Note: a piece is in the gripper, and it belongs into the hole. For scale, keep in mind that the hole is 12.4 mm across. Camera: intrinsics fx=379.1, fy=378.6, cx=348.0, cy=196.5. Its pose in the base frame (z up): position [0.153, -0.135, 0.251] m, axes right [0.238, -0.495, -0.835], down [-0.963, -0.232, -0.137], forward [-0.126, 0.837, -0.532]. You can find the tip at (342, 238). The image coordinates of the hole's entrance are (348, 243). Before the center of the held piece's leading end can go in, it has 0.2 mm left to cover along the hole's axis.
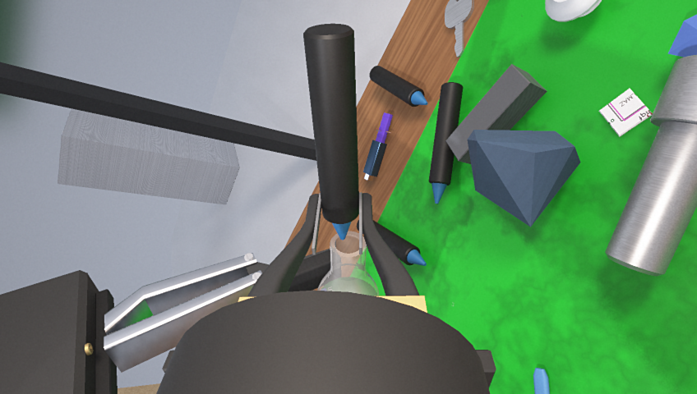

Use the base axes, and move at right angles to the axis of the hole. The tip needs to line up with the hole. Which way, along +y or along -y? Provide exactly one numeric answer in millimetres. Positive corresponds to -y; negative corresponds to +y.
4

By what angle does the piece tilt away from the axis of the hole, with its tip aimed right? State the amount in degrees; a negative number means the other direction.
3

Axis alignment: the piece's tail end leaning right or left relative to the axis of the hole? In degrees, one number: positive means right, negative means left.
-3

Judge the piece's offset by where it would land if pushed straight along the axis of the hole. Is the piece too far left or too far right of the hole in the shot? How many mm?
Left, 3 mm

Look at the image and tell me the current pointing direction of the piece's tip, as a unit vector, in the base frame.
[-0.83, 0.30, -0.47]

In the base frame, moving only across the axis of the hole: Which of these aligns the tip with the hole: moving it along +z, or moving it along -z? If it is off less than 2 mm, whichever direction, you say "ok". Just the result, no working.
ok

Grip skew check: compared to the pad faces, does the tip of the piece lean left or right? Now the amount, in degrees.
0°

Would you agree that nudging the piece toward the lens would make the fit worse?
No
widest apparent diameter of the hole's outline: 27 px
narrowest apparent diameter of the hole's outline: 19 px
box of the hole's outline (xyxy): [334, 234, 361, 253]
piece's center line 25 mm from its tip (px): (339, 195)
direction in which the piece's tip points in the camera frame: [0.04, 0.79, 0.61]
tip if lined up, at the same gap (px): (348, 243)
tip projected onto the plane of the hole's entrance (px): (342, 238)
